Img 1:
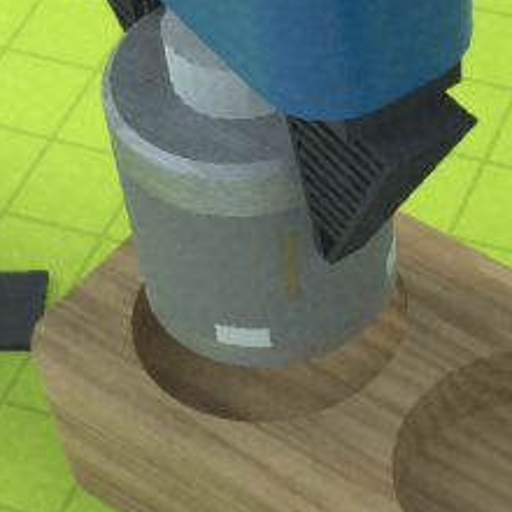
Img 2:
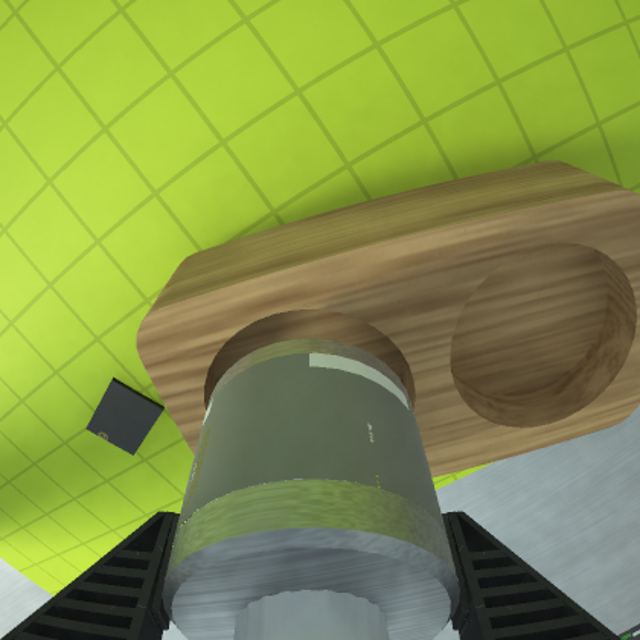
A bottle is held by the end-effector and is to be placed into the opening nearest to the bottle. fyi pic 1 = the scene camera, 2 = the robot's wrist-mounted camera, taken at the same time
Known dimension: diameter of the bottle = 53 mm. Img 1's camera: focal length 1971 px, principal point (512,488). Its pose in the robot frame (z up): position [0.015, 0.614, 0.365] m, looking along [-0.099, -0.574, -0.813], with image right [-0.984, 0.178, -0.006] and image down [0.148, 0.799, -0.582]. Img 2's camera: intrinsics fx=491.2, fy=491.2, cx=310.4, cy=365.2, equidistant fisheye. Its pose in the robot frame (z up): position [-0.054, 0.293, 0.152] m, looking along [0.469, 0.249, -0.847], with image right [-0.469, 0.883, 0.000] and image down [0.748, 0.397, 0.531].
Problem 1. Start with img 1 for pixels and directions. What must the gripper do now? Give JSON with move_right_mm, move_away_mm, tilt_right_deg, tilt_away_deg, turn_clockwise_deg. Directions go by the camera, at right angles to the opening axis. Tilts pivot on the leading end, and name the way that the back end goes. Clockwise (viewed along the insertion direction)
{"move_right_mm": -1.8, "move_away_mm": -0.9, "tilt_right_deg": 0, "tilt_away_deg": 0, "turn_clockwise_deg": 0}
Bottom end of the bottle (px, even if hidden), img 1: (272,275)
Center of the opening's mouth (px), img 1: (269,312)
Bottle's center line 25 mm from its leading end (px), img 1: (259,192)
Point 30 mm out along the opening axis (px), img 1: (254,215)
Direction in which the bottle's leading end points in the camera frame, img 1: [0.00, 0.58, 0.82]
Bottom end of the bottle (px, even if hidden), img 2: (309,424)
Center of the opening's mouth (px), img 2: (309,405)
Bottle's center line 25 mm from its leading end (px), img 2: (310,495)
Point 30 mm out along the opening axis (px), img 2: (309,483)
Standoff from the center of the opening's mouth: 10.7 mm
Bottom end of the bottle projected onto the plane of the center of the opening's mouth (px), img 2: (309,400)
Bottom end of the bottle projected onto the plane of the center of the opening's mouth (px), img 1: (277,308)
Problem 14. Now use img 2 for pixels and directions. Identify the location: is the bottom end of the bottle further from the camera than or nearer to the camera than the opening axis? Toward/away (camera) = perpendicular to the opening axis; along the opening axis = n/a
Nearer
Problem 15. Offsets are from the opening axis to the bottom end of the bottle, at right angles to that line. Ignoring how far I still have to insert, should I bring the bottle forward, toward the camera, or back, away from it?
I should bring it back.
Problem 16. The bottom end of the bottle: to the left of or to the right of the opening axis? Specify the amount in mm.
0.0 mm
